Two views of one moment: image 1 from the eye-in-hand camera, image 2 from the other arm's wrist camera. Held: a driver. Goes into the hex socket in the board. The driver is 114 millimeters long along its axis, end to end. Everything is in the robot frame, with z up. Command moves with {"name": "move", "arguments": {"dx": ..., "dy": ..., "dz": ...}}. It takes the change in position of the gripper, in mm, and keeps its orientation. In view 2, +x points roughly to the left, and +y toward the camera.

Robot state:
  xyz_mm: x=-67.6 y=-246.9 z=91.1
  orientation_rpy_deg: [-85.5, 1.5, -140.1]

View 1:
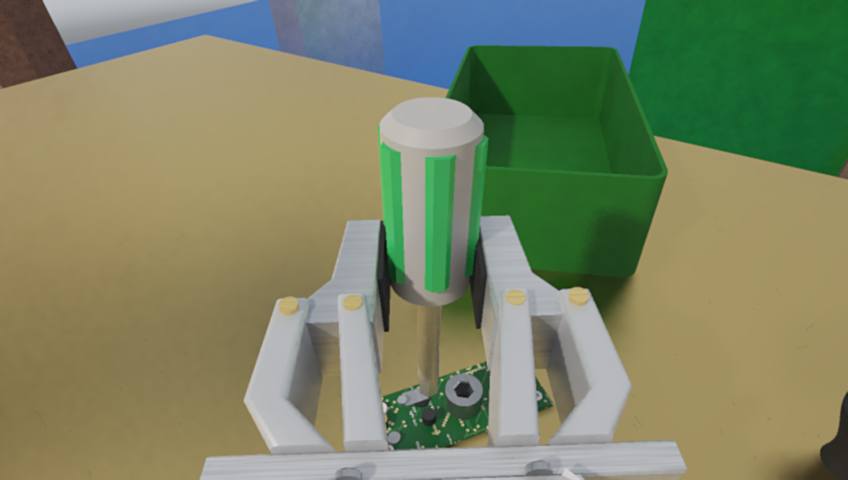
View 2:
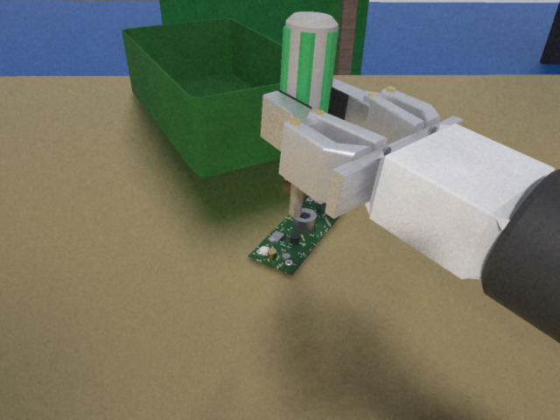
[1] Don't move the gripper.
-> {"name": "move", "arguments": {"dx": 0.0, "dy": 0.0, "dz": 0.0}}
